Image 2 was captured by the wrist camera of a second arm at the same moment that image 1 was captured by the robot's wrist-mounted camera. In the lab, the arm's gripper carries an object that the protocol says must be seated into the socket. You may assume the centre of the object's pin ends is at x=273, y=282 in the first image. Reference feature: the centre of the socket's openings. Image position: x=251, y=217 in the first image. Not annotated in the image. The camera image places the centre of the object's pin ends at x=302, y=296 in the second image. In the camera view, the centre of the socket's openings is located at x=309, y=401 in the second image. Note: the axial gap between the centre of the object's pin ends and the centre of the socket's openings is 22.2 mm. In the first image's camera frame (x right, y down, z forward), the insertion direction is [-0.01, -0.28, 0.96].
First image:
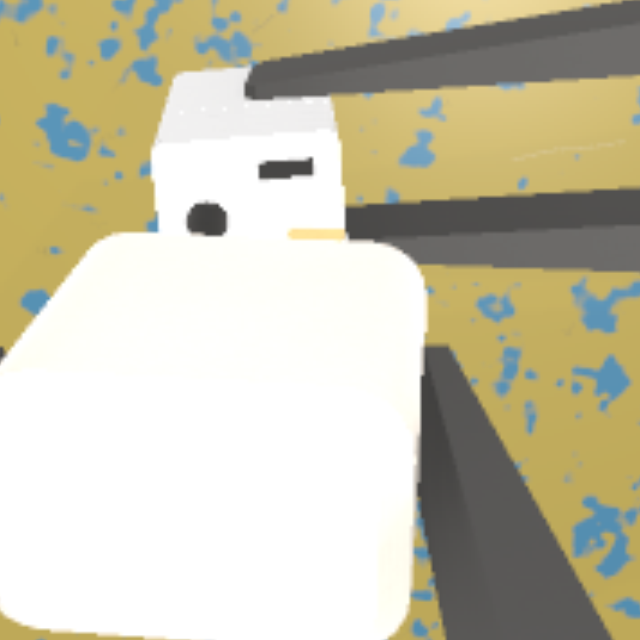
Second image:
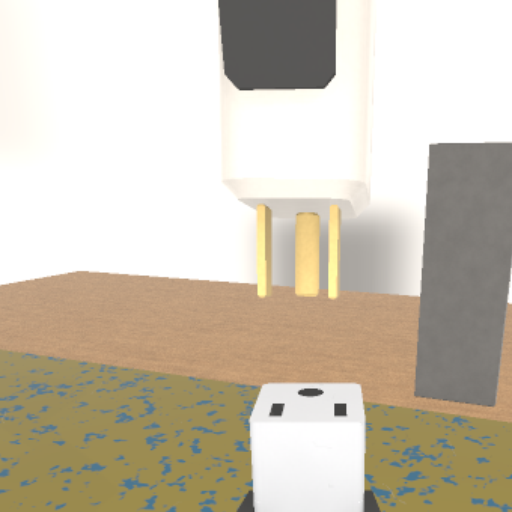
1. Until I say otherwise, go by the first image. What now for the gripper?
Tilt the object's back end 8 degrees right, pivoting on its tip. Twist it 5 degrees counterclockwise, as seen from its back end. Shift the object 2.8 mm left and 0.6 mm towards the camera. Then guide it straight in.
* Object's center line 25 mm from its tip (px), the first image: x=240, y=369
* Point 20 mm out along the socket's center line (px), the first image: x=249, y=271
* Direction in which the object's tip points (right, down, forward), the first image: [0.13, -0.27, 0.95]
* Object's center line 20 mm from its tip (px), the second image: x=303, y=186
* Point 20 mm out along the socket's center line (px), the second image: x=308, y=305
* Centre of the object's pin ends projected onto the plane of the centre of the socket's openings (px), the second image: x=305, y=405
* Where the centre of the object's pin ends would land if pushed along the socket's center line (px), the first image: x=272, y=222
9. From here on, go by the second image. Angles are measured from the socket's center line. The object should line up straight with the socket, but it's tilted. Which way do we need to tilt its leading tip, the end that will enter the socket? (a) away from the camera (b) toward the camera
a
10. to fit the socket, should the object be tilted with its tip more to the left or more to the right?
right
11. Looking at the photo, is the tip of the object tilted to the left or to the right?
To the left.
